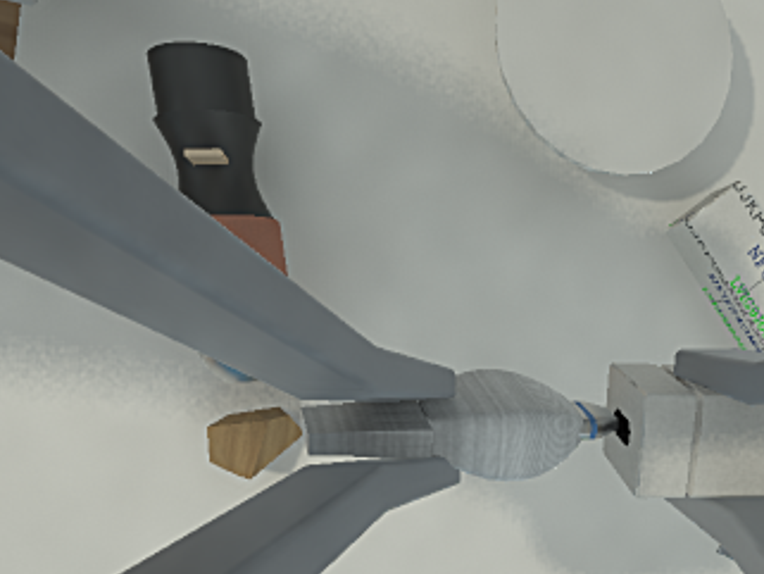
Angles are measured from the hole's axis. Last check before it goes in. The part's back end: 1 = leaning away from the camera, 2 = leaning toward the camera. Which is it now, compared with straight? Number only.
2
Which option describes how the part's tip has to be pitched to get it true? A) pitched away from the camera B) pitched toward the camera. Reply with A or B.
B
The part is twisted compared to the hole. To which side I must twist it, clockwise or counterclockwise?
Counterclockwise
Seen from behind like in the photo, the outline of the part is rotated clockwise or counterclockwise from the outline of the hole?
clockwise
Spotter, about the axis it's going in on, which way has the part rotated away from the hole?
Clockwise
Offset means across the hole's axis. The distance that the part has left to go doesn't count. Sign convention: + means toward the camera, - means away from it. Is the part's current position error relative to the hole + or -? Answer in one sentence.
The error is -.
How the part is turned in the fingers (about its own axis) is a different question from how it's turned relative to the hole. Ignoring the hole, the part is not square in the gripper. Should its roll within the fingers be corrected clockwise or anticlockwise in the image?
Anticlockwise
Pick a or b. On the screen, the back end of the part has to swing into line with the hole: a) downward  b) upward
b
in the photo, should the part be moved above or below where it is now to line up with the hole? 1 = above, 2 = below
2
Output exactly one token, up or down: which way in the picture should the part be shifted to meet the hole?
down
